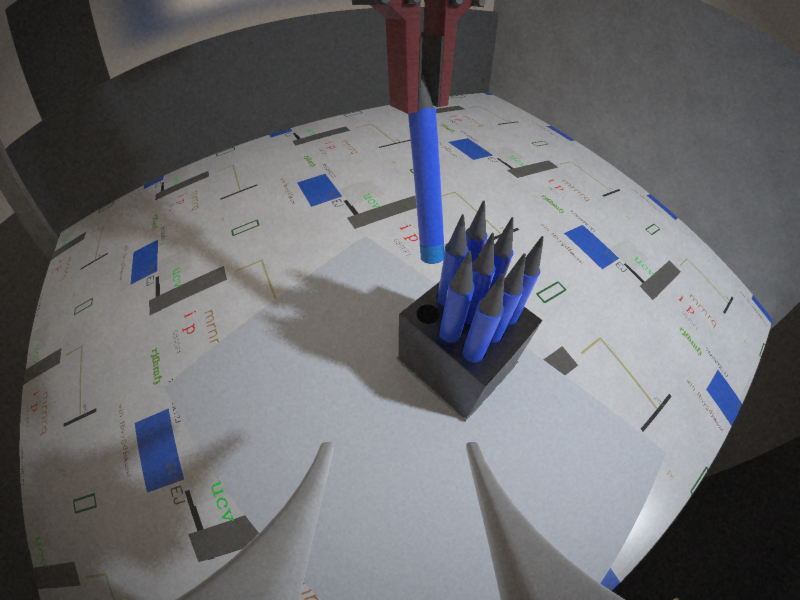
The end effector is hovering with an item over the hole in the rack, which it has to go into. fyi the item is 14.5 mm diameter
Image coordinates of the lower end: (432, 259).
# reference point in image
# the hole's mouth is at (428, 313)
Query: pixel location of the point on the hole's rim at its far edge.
(429, 304)
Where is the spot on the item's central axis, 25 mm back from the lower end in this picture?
(430, 220)
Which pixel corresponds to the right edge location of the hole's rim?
(439, 315)
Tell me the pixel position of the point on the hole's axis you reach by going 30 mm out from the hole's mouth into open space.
(431, 286)
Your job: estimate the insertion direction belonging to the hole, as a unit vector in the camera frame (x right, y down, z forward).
[-0.01, 0.60, 0.80]
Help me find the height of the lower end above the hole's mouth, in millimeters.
45.2
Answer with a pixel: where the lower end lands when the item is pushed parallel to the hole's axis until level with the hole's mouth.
(427, 304)
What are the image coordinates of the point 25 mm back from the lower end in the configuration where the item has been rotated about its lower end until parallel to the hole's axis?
(436, 227)
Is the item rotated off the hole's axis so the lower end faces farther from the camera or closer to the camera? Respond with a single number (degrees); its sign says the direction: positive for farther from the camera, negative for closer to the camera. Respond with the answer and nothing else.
-19
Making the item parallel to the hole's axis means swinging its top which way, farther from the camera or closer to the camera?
Closer
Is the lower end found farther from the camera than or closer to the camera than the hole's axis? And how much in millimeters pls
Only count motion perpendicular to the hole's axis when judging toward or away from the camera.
8.4 mm farther
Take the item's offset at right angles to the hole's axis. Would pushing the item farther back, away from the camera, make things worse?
Yes
